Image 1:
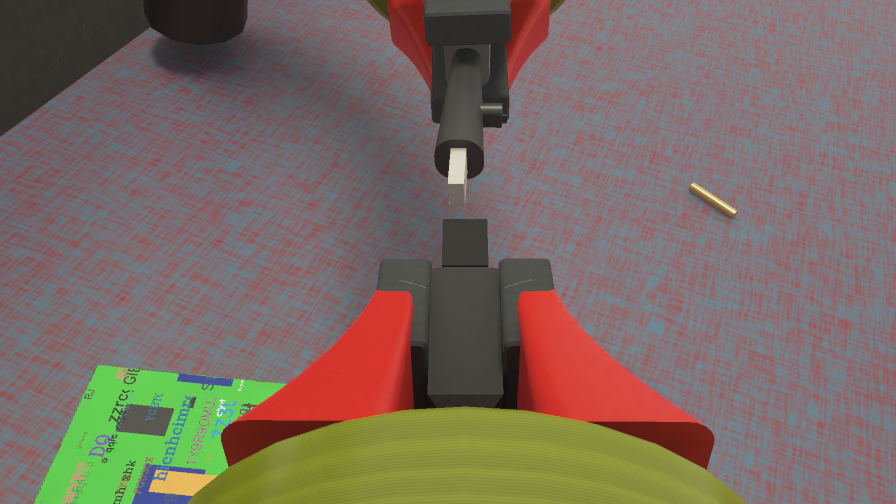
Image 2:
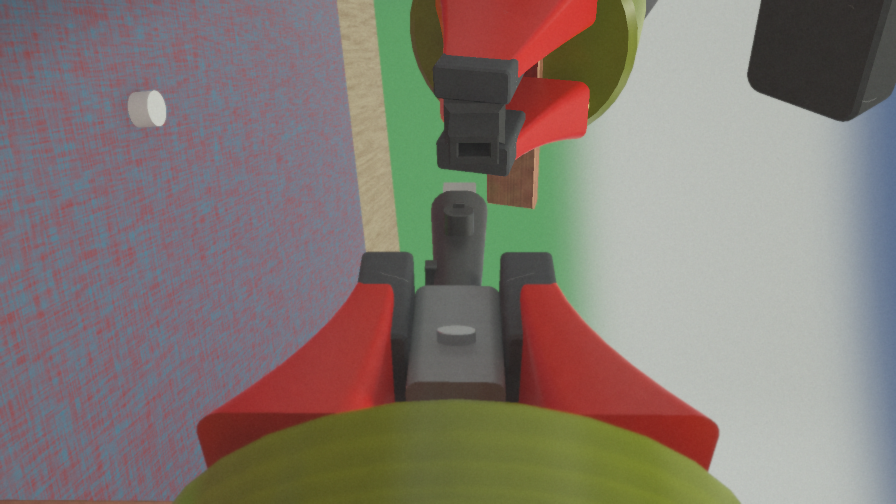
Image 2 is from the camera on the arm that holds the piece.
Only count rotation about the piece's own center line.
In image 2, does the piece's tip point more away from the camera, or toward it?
away
